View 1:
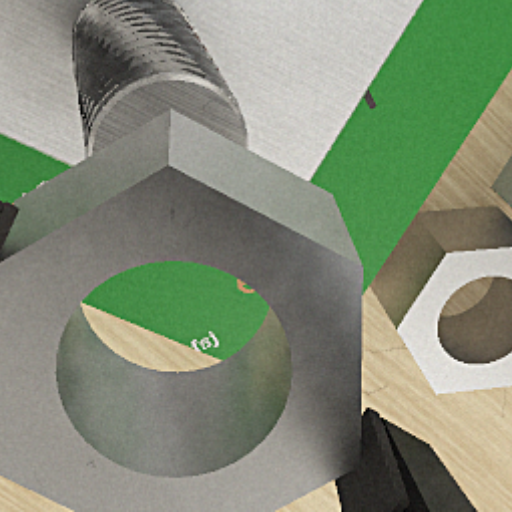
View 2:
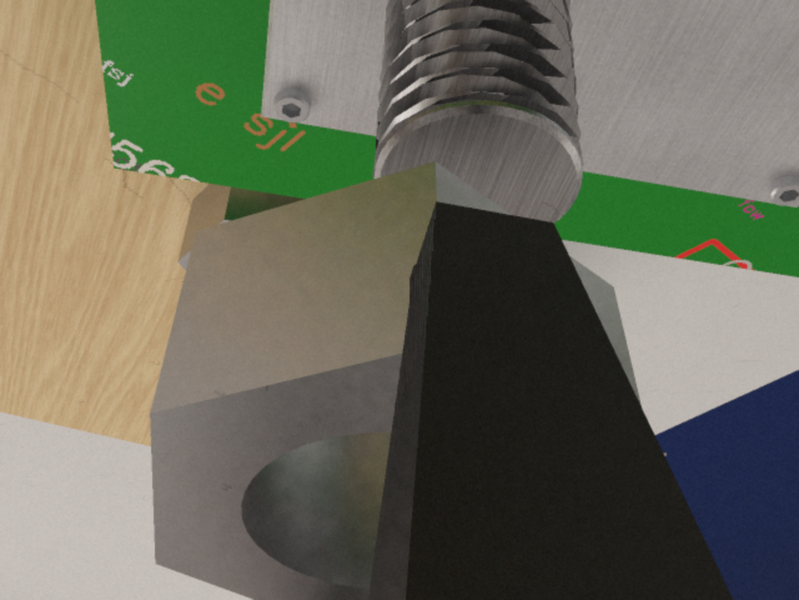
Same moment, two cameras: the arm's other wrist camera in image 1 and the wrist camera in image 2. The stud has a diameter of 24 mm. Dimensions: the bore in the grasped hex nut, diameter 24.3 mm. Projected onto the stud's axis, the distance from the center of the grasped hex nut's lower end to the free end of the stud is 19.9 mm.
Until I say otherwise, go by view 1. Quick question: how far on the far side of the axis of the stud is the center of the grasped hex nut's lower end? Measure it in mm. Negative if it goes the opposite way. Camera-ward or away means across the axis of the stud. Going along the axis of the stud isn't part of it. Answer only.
7.6

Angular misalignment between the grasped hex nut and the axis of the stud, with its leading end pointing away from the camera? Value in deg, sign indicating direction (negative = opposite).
8

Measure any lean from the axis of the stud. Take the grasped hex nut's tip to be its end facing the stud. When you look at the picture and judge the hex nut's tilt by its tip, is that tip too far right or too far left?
The tip is too far right.

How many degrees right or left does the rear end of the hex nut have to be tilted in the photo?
7° right.
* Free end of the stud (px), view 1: (169, 152)
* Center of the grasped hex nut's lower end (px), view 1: (175, 281)
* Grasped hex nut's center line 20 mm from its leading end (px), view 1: (173, 369)
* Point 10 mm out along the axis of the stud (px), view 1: (179, 184)
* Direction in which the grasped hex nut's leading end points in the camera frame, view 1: [0.01, -0.18, 0.98]
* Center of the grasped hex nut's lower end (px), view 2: (390, 338)
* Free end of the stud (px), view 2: (477, 186)
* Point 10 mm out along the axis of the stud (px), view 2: (477, 258)
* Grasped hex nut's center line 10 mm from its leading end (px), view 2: (389, 419)
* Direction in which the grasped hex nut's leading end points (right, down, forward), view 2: [0.01, -0.71, 0.71]
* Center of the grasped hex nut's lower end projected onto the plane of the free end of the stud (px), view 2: (400, 188)
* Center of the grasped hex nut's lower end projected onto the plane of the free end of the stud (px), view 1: (155, 207)
